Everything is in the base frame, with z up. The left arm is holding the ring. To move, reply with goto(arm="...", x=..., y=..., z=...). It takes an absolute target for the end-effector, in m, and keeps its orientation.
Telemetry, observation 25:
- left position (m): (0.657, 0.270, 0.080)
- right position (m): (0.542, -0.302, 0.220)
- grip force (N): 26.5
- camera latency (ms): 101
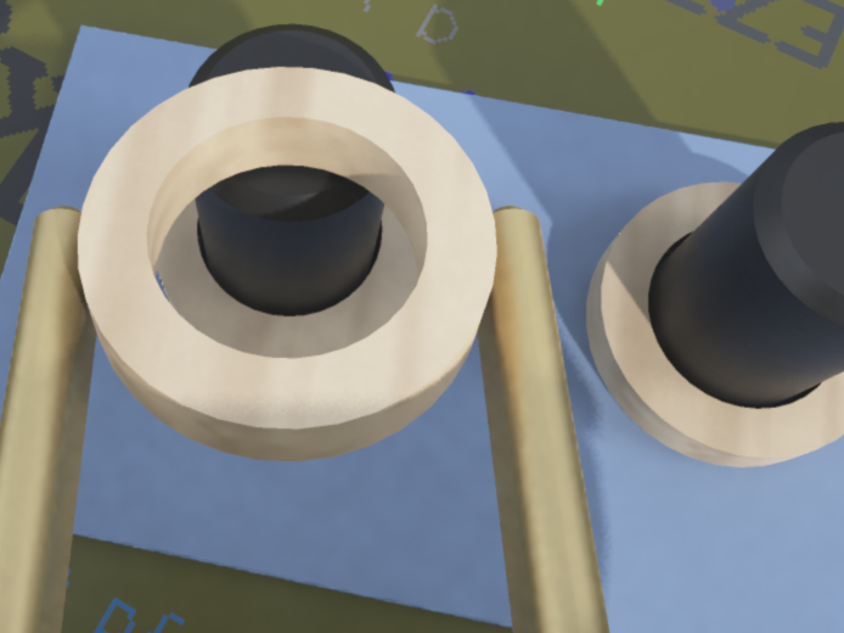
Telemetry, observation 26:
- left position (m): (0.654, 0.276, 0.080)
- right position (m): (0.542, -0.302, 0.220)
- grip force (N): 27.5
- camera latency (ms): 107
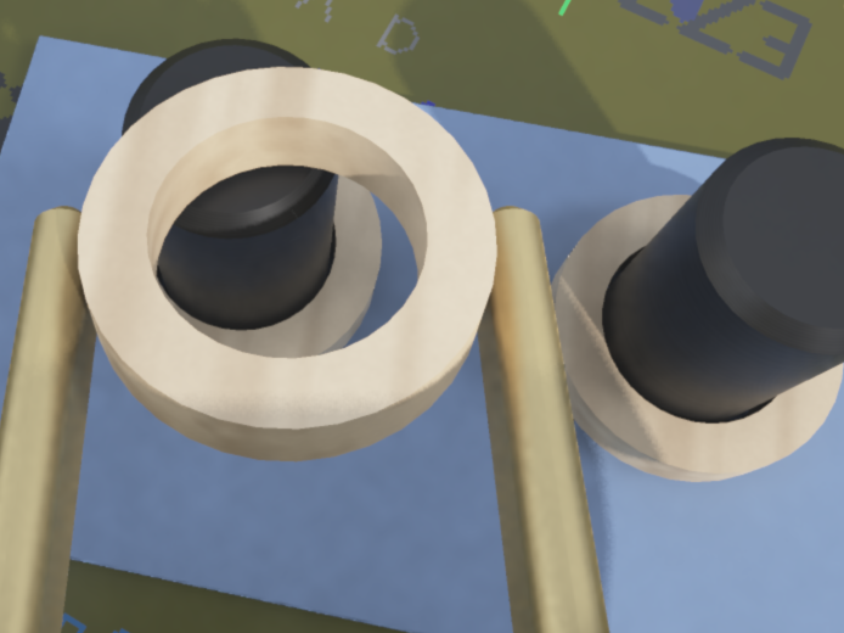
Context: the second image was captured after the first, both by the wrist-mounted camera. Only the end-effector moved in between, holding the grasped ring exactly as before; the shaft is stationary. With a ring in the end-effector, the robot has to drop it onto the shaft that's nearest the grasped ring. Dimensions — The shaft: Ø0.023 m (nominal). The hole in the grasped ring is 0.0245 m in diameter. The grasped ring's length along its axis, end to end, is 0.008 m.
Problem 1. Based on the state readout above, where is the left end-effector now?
(0.654, 0.276, 0.080)
